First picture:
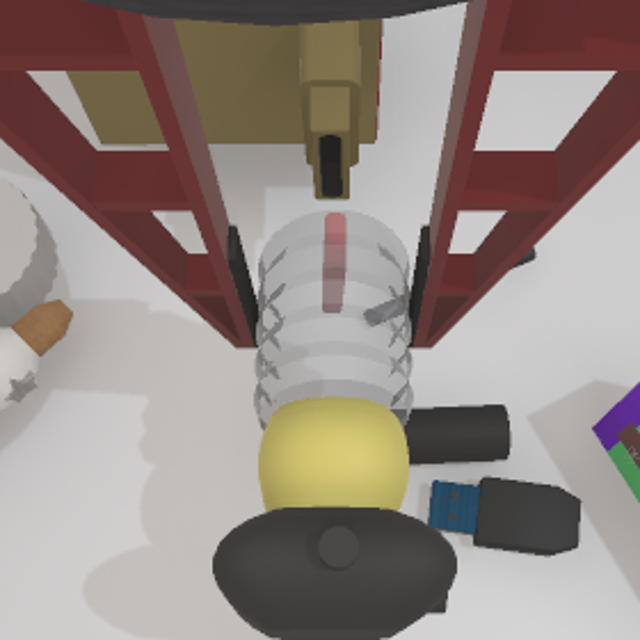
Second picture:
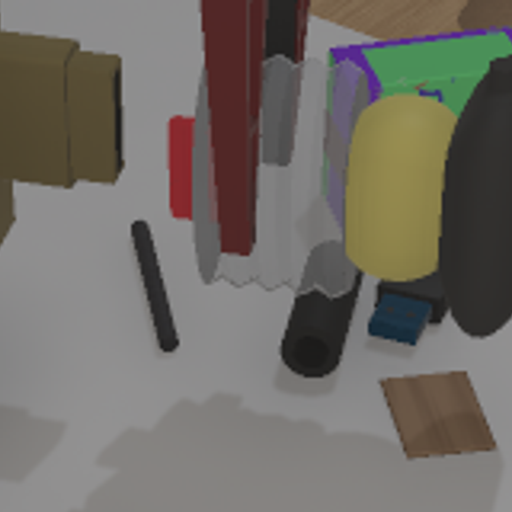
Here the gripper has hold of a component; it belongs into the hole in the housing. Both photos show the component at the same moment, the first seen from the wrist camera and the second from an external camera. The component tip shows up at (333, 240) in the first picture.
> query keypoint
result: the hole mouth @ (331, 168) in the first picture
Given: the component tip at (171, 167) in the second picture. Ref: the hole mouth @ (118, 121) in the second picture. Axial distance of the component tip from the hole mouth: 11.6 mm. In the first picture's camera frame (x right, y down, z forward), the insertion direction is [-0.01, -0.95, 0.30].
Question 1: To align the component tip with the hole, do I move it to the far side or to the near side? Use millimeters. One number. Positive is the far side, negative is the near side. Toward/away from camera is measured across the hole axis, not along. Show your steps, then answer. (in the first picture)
The first picture: tip at (333, 240), hole at (331, 168)
The second picture: tip at (171, 167), hole at (118, 121)
Let g be the gap along the axis, d the offset away from the first picture's camera, and s the offset to the right in the first picture
s ≈ 0.6 mm
In the first picture it looks 14.8 mm out along the axis: 0.85 g + 0.53 d = 14.8
In the second picture it looks 7.9 mm across the axis (down is positive): 0.87 d - 0.49 s = 7.9
Solving: g = 11.5 mm, d = 9.4 mm
Final answer: -9.4
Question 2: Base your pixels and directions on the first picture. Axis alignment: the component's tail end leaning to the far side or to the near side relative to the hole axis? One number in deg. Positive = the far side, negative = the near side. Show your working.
If it were straight, the component would be seen about 62° from end-on
It's seen about 60° from end-on
Its tail end leans 62 - 60 = 2° to the near side, so its tip points to the far side
Final answer: -2
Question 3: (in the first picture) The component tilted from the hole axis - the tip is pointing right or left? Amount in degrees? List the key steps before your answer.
Tip at (333, 240)
50 mm back along its center line: (332, 469)
If it were straight, that would be at (333, 471)
The difference has a component of 0.8 px left
At about 5.18 px/mm, that's 0.8 / 5.18 = 0.2 mm
Its tail end leans asin(0.2 / 50) = 0° that way
Final answer: 0°
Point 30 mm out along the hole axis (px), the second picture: (255, 139)
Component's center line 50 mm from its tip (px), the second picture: (400, 189)
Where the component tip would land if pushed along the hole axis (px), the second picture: (119, 160)
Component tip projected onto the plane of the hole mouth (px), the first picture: (333, 192)
